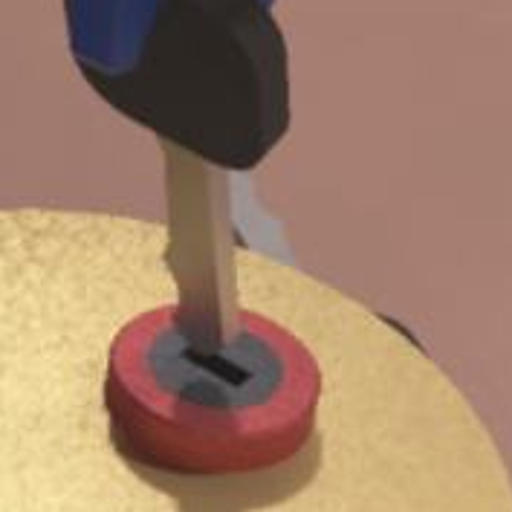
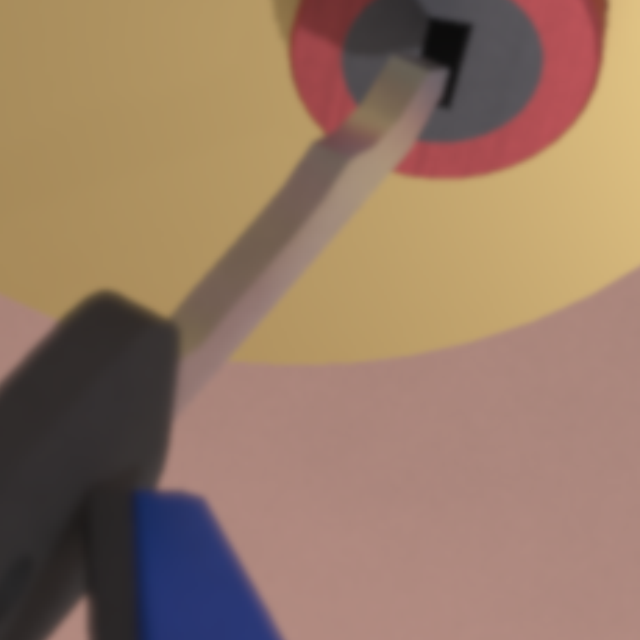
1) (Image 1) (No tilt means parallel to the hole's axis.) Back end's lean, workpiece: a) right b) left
b
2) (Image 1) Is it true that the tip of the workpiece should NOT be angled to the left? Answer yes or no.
no
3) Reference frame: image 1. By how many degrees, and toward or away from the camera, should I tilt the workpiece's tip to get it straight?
19 degrees, toward the camera.
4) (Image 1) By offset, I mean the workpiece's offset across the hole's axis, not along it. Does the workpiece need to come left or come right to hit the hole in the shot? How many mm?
Right, 1.2 mm
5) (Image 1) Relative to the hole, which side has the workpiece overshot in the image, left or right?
Left
